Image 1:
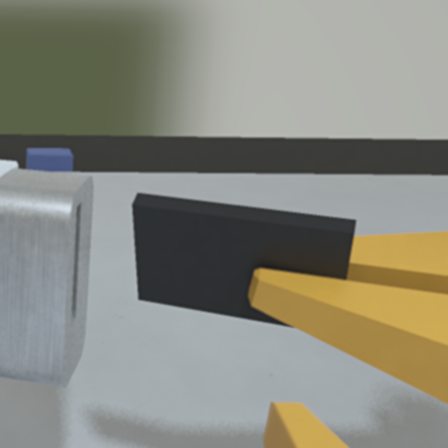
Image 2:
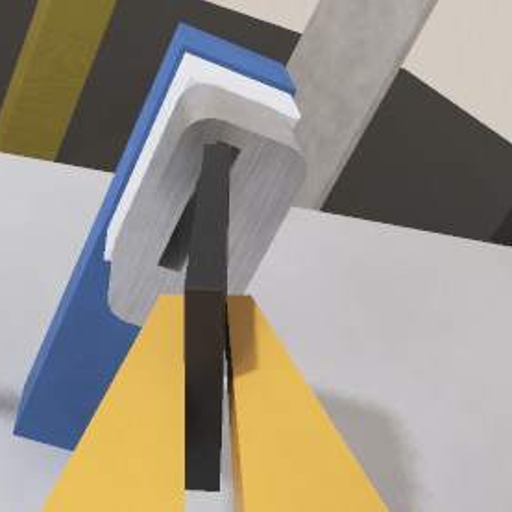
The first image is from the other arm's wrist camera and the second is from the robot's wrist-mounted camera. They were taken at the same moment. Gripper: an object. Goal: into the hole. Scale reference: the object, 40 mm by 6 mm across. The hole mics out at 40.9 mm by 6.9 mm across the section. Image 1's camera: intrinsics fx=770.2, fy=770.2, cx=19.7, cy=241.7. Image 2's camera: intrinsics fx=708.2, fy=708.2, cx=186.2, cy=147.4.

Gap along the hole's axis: 19.3 mm
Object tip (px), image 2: (216, 222)
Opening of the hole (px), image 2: (197, 209)
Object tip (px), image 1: (137, 248)
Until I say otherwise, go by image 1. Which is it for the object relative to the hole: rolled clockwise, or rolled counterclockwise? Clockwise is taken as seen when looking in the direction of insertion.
Counterclockwise
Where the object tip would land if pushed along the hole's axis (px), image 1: (77, 241)
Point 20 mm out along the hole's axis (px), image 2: (201, 249)
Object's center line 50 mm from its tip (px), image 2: (206, 353)
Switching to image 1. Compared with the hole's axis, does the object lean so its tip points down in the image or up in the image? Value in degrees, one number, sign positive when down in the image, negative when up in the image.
-2
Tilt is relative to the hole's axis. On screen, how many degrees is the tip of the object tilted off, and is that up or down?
2°, up
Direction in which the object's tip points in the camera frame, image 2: [0.07, -0.36, 0.93]
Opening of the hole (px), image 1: (76, 264)
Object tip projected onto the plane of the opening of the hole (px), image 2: (210, 185)
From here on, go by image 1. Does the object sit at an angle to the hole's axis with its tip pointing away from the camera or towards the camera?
Away
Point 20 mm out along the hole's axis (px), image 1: (137, 272)
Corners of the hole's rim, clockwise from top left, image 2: (217, 140), (241, 149), (179, 272), (157, 264)
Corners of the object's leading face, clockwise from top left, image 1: (137, 192), (142, 287), (137, 300), (131, 204)
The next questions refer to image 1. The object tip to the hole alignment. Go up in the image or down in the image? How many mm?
Down, 7.5 mm
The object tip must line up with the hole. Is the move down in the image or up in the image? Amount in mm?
Down, 7.5 mm
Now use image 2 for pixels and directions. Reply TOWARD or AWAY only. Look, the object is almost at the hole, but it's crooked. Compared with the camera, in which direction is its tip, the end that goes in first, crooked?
AWAY
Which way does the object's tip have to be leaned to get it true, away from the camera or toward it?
Toward
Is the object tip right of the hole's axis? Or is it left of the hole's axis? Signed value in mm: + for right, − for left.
4.3
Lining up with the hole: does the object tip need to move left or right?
Left
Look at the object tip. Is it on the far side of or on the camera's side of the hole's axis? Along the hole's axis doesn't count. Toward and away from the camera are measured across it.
Camera's side
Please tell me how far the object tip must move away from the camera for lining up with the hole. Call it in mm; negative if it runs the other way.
6.6
